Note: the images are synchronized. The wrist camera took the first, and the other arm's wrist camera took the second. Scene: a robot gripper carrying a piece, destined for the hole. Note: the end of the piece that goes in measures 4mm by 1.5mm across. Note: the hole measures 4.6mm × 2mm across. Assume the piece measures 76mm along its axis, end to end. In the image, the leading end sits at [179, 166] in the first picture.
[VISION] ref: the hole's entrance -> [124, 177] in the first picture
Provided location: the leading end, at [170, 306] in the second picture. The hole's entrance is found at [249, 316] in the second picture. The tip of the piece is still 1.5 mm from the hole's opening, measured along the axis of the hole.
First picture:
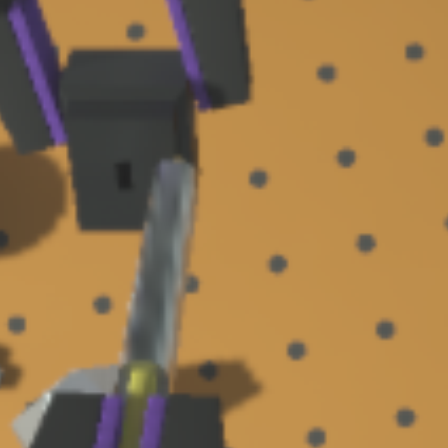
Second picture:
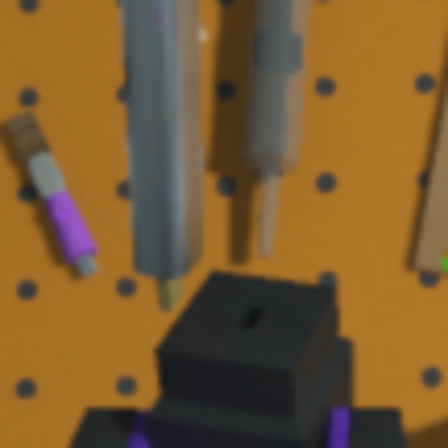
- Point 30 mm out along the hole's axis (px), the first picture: [103, 285]
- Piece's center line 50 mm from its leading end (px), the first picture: [143, 397]
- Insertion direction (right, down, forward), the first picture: [-0.04, -0.65, 0.76]
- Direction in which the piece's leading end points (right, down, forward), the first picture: [0.00, -0.72, 0.69]
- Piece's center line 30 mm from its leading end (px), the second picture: [161, 31]
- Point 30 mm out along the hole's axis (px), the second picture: [231, 54]
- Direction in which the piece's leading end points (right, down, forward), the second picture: [-0.08, 0.82, 0.56]
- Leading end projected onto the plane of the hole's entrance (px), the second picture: [172, 317]
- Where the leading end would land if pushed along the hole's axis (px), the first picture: [180, 161]

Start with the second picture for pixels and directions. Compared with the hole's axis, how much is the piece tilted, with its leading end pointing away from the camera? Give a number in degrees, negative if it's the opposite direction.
-4

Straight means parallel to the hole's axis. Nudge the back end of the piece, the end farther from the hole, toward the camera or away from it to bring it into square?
Toward the camera

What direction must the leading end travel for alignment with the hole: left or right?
Right

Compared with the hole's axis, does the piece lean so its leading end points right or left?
Left

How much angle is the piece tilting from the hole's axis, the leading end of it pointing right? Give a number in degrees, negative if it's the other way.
-4

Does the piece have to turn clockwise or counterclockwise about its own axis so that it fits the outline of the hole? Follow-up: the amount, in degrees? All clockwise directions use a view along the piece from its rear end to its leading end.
Can't tell exactly from this view: somewhere between 17° clockwise and 21° counterclockwise. A closer look or another angle would help.

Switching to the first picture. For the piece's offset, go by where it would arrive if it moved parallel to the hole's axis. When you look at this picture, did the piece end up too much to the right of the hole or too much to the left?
right

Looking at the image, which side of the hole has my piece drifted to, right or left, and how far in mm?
Right, 7.5 mm
